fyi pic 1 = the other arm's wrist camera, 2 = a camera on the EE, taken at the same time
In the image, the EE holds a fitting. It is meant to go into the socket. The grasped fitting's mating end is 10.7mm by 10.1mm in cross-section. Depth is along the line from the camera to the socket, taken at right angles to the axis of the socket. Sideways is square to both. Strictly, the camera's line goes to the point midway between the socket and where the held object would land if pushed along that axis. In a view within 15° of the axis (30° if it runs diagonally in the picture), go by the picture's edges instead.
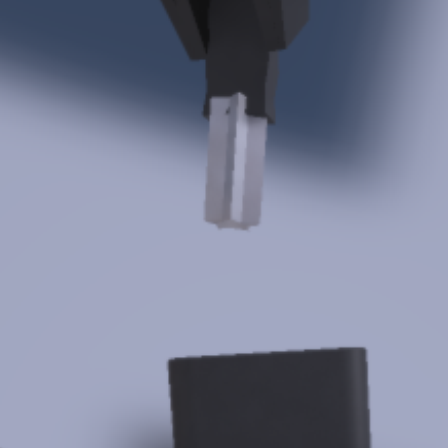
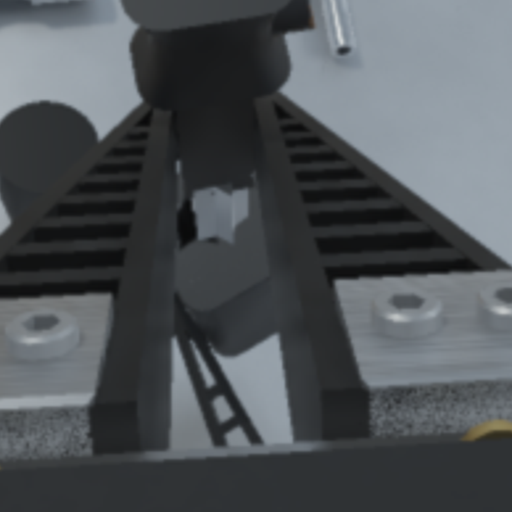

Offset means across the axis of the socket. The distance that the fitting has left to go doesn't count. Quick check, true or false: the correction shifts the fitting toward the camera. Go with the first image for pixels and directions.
False

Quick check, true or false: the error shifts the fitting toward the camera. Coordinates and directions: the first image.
True

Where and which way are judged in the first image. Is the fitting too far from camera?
No

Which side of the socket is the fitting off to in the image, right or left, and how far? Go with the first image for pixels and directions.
Right, 3.3 mm

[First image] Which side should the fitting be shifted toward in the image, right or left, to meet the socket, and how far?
Left, 3.3 mm

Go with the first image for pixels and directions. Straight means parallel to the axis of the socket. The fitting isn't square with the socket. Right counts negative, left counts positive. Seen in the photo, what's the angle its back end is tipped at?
-8°

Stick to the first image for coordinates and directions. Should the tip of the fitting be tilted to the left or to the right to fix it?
The tip should be tilted to the right.

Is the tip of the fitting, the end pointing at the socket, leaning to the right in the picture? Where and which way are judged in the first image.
No
